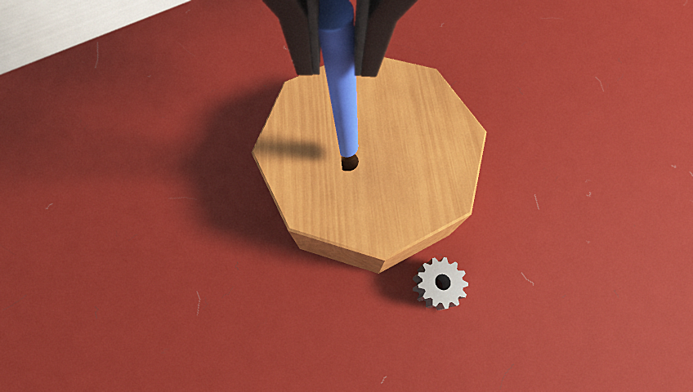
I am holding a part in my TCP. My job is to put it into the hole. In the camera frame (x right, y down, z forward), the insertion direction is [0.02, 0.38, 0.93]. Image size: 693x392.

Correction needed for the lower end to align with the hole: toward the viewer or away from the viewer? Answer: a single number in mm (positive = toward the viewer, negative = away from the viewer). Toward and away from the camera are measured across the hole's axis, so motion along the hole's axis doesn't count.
+2.4

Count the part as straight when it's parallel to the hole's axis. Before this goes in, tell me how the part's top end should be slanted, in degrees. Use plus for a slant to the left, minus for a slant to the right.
-2°

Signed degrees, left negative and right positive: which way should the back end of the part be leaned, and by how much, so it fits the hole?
+2°

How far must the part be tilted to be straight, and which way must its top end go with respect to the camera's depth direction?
8 degrees, top end away from the camera
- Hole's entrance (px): (347, 161)
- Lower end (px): (346, 146)
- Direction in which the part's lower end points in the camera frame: [0.06, 0.25, 0.97]
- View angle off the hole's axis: 27°
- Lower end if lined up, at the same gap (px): (347, 151)
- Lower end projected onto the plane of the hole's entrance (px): (347, 157)
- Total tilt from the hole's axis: 8°
